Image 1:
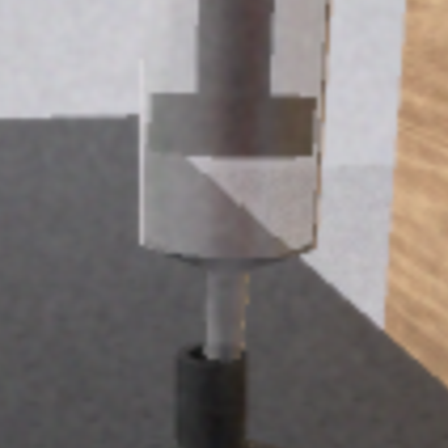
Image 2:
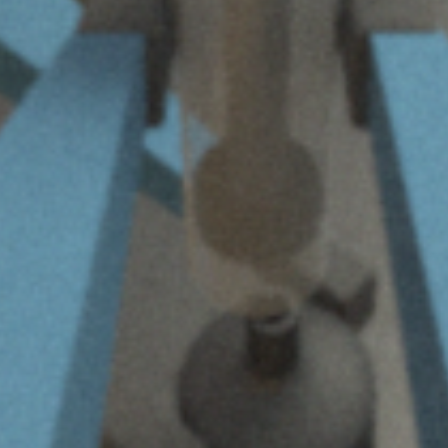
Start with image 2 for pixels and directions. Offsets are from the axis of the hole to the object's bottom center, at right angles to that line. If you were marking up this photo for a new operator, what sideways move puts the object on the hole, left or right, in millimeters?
Right, 2 mm
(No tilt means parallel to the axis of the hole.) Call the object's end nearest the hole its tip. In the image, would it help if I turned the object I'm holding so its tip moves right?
Yes
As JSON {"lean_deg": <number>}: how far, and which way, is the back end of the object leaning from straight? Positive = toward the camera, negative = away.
{"lean_deg": 4}
